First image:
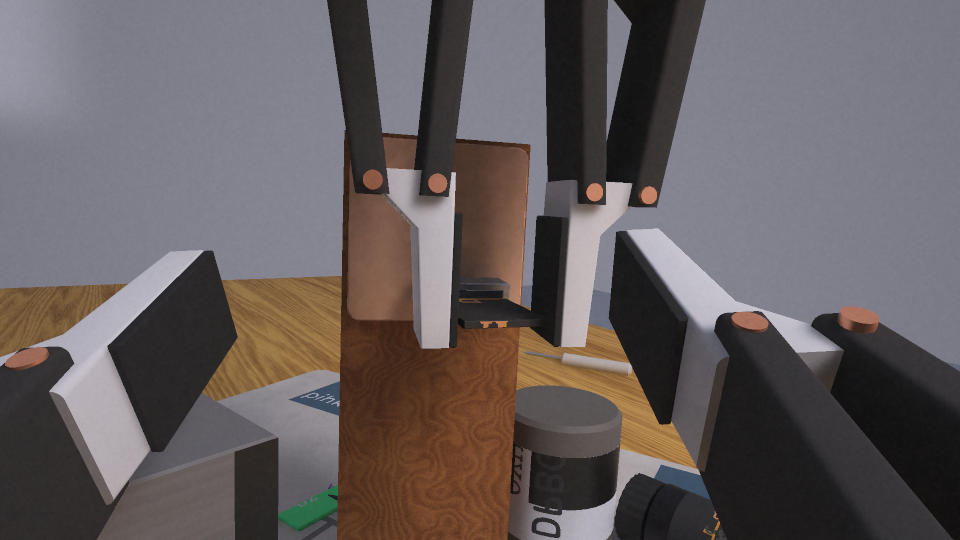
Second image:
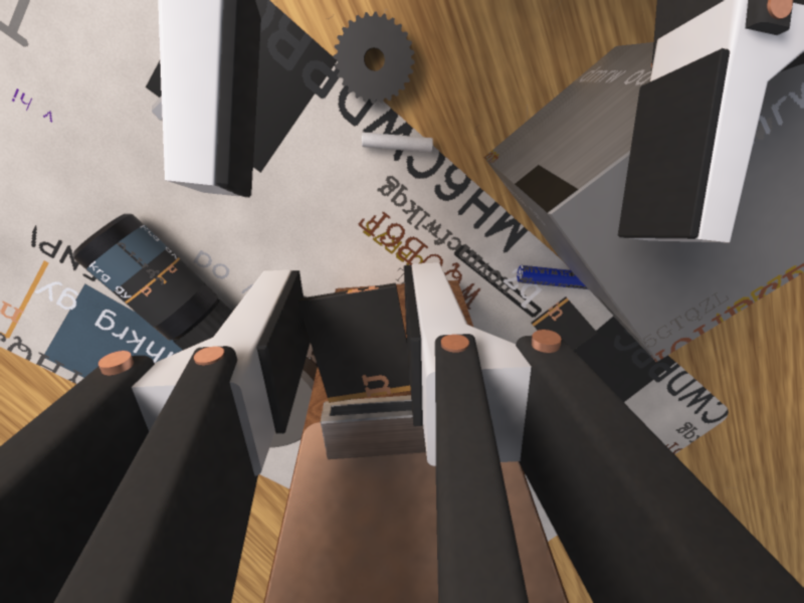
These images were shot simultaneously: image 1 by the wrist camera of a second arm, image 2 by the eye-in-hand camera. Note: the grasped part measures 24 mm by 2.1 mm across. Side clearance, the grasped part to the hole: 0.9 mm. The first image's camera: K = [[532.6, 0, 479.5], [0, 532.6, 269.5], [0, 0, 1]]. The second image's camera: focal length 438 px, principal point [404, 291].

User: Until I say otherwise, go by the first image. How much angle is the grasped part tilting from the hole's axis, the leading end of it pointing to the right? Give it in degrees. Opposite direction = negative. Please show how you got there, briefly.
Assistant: Leading end at [470, 301]
30 mm back along its center line: [504, 322]
If it were straight, that would be at [493, 322]
The difference has a component of 10.8 px to the right
At about 3.6 px/mm, that's 10.8 / 3.6 = 3.0 mm
Its tail end leans asin(3.0 / 30) = 6° that way, so its leading end points to the left
Final answer: -6
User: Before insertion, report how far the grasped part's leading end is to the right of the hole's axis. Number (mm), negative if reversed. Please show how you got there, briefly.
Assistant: Leading end at [470, 301], hole at [464, 296]
Gap along the axis ≈ 3.7 mm
Pushed straight in, it lands at [467, 299]
Its miss has a component of 3.1 px to the right
Scale that way ≈ 2.99 px/mm
Offset = 3.1 / 2.99 = 1.0 mm
Final answer: +1.0
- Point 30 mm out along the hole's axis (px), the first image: [486, 315]
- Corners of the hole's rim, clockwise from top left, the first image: [425, 289], [502, 290], [502, 302], [425, 301]
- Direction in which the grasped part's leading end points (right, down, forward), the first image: [-0.32, -0.13, 0.94]
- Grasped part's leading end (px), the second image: [372, 394]
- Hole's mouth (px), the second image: [377, 407]
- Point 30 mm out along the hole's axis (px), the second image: [366, 313]
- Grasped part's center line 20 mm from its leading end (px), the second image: [357, 333]
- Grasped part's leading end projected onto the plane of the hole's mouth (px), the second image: [373, 404]
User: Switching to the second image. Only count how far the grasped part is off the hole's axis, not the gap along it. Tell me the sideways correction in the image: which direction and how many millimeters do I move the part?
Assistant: Right, 1.0 mm
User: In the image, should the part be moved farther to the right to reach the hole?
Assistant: Yes
